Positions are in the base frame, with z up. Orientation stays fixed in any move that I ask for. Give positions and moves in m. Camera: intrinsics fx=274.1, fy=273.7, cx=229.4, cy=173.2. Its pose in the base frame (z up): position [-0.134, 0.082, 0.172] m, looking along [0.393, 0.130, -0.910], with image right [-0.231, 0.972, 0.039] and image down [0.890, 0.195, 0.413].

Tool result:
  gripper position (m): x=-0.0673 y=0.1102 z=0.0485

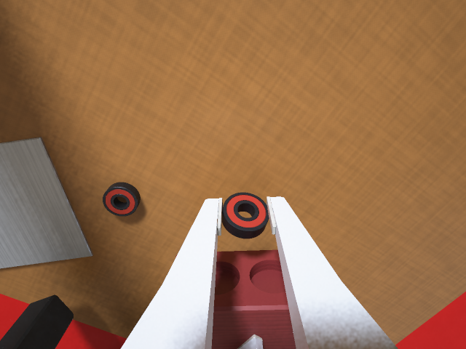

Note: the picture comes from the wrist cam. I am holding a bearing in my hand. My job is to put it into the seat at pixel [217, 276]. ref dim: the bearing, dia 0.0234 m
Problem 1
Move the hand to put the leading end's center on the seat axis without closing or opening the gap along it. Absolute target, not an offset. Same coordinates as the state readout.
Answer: x=-0.0632 y=0.0954 z=0.0573

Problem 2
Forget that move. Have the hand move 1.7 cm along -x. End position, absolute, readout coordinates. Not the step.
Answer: x=-0.0843 y=0.1102 z=0.0485
